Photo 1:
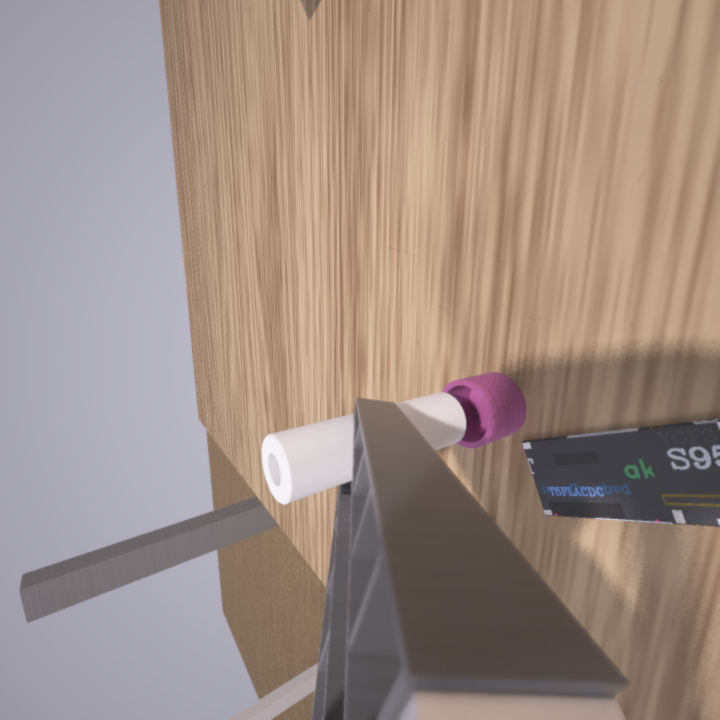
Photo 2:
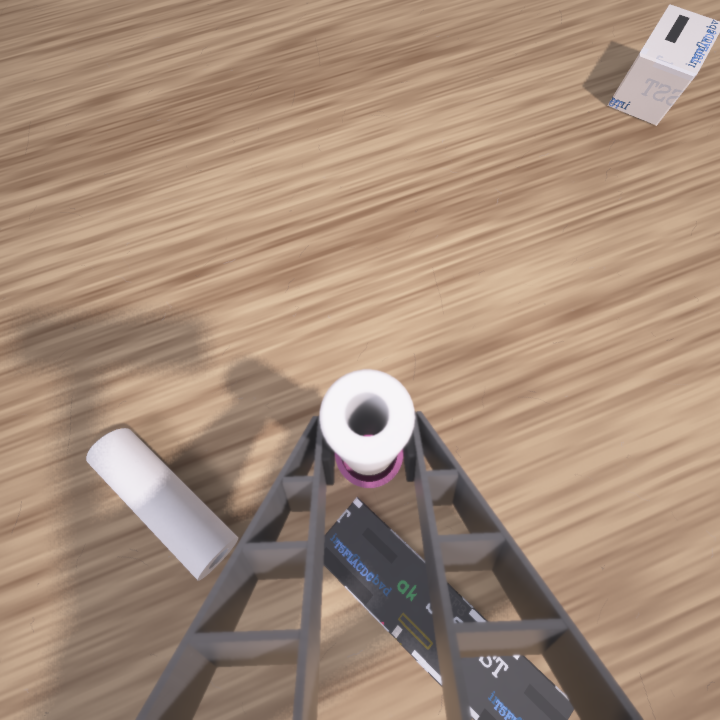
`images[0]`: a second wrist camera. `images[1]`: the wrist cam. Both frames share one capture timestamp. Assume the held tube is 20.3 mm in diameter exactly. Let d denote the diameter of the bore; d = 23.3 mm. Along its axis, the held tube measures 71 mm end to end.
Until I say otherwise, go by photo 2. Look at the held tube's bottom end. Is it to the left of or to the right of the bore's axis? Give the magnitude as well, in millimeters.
left, 0.1 mm
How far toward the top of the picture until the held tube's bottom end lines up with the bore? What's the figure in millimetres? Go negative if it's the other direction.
-0.9
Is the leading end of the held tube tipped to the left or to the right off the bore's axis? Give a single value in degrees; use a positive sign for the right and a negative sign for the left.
0
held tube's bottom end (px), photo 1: [445, 418]
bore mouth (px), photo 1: [464, 414]
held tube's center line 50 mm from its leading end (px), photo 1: [335, 451]
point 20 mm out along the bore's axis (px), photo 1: [428, 425]
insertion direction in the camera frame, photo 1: [0.82, -0.13, 0.56]
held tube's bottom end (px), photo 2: [368, 447]
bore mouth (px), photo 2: [369, 452]
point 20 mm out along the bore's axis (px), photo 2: [368, 447]
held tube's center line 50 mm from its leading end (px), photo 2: [367, 428]
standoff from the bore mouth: 10.0 mm
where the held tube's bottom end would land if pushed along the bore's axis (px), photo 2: [368, 450]
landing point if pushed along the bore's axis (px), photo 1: [462, 412]
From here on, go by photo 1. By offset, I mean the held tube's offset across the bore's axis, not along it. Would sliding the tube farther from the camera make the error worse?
Yes
